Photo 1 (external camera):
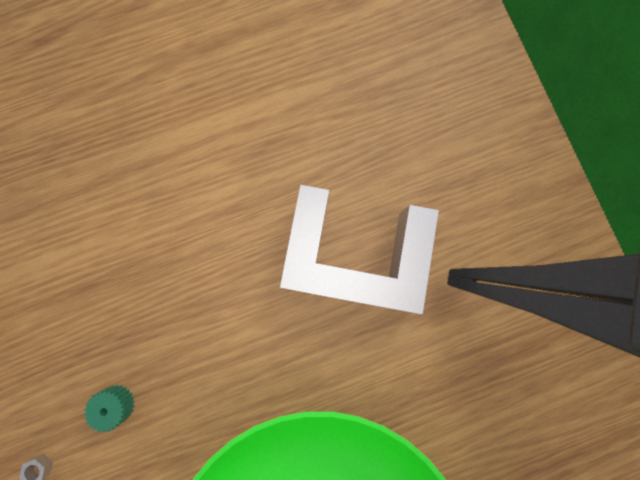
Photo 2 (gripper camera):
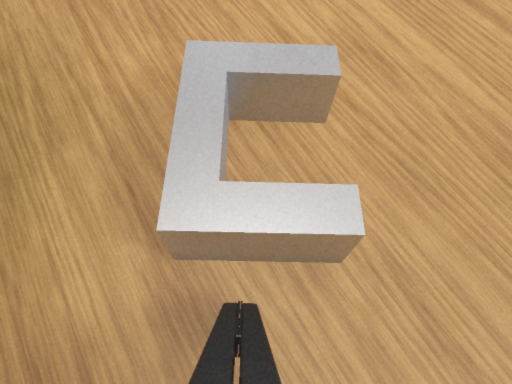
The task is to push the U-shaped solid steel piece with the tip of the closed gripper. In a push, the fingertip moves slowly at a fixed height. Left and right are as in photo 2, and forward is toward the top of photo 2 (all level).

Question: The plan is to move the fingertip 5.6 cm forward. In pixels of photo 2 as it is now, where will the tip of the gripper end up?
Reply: (243, 179)

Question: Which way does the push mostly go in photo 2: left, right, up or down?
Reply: up

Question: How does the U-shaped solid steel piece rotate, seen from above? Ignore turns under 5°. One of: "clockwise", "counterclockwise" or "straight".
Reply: straight

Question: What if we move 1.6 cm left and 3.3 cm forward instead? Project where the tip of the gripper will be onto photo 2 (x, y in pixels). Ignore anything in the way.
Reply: (203, 226)
